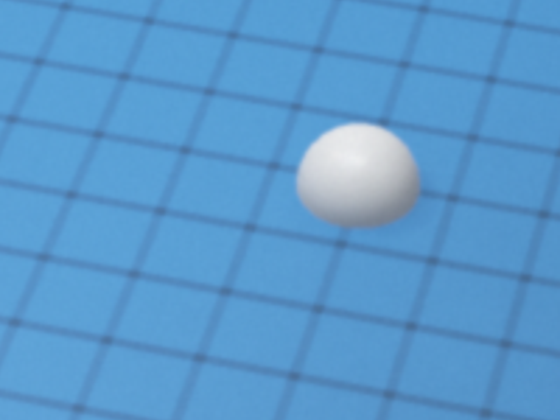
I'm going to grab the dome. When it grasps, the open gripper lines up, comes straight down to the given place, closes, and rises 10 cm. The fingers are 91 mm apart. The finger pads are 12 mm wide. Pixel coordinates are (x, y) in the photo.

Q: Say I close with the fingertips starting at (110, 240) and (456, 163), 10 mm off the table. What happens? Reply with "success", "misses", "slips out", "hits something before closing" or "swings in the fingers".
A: slips out
